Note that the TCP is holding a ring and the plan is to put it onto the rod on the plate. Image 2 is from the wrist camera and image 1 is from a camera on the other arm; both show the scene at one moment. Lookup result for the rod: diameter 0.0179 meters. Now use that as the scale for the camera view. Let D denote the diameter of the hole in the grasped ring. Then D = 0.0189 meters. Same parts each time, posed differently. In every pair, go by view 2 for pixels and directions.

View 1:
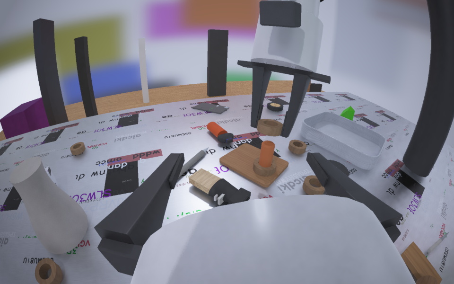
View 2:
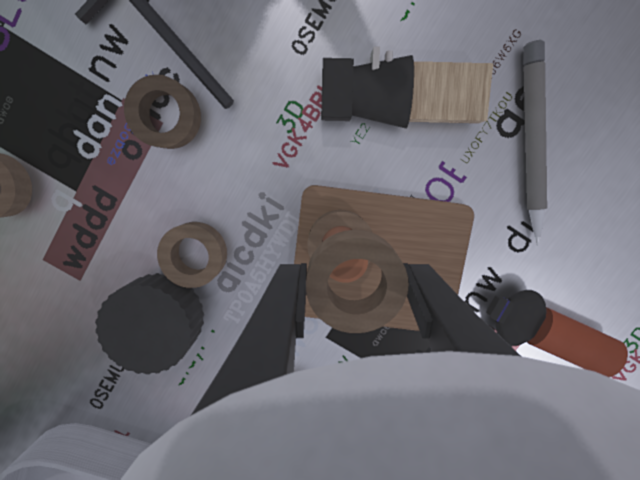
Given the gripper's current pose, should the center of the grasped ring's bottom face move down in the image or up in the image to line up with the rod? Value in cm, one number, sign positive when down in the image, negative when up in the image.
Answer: -0.05
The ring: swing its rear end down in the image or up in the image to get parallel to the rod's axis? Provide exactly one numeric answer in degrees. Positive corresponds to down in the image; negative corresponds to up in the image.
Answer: -5
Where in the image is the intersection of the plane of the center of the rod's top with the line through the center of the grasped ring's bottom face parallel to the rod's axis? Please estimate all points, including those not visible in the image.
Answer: (350, 263)

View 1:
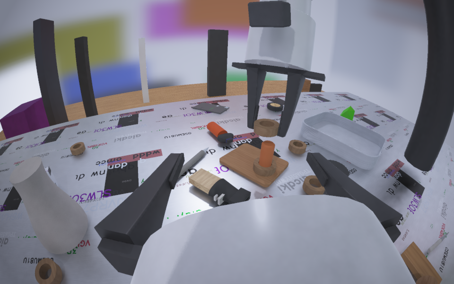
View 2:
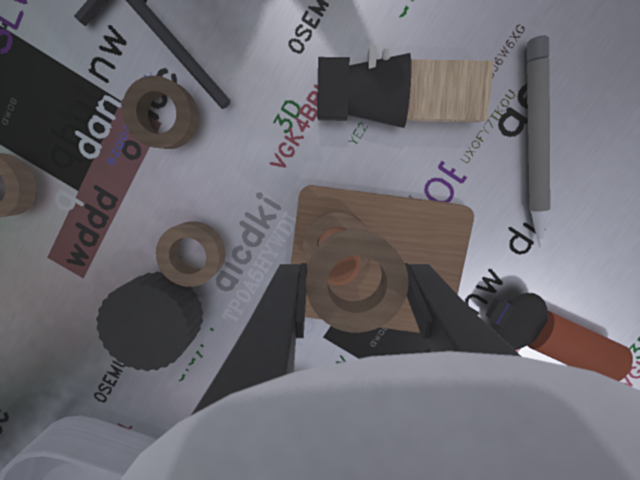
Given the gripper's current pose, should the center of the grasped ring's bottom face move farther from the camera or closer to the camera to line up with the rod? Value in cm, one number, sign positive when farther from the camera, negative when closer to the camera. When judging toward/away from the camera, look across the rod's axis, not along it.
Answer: +0.01
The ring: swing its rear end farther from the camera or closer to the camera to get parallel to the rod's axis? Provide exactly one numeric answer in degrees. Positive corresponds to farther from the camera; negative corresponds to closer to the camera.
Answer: +1
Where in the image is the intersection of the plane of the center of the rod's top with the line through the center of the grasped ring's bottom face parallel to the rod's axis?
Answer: (351, 263)
